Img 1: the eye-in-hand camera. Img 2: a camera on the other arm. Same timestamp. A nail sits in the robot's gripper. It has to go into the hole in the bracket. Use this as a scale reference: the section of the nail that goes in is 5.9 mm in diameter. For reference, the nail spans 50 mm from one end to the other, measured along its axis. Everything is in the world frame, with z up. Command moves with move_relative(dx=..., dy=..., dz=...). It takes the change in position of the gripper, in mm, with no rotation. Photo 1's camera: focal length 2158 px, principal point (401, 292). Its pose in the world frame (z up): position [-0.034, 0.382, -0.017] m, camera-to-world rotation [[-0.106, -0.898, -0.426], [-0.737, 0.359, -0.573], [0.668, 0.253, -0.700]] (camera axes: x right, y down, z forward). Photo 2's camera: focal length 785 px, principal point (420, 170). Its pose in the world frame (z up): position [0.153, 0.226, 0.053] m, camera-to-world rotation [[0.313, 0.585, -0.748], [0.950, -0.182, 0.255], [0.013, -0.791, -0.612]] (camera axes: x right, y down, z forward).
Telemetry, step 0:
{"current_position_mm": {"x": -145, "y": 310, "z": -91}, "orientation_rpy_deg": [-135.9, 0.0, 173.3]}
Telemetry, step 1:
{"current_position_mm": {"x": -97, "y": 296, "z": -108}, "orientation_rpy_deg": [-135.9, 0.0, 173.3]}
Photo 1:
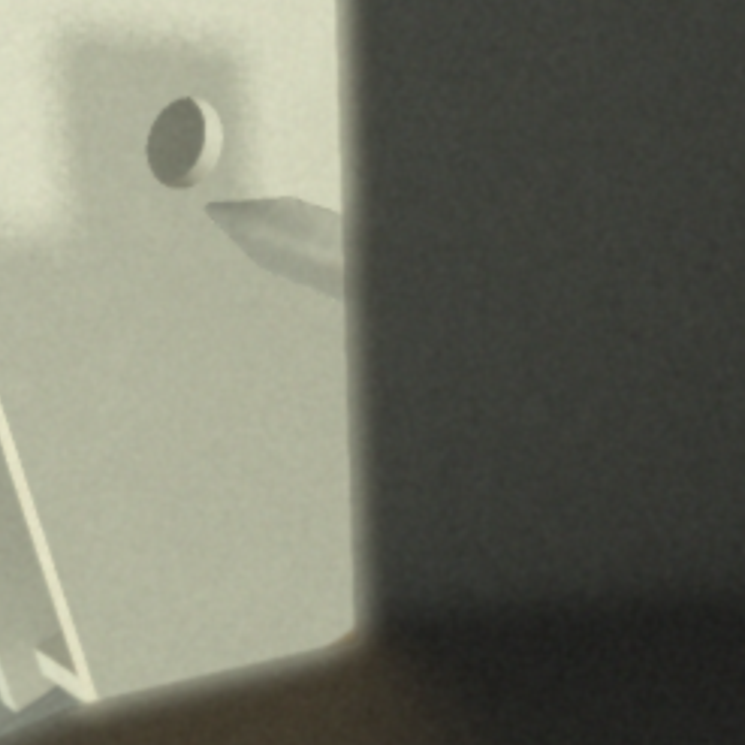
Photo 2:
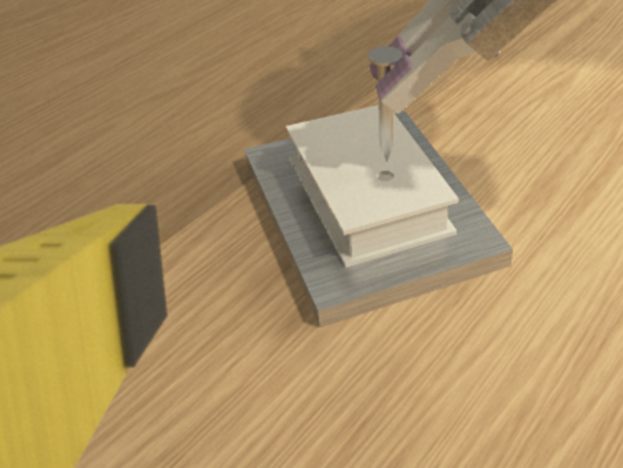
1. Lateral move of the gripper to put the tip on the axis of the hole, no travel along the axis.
move_relative(dx=4, dy=-2, dz=0)
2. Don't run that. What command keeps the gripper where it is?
move_relative(dx=0, dy=0, dz=0)
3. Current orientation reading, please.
[-135.9, 0.0, 173.3]
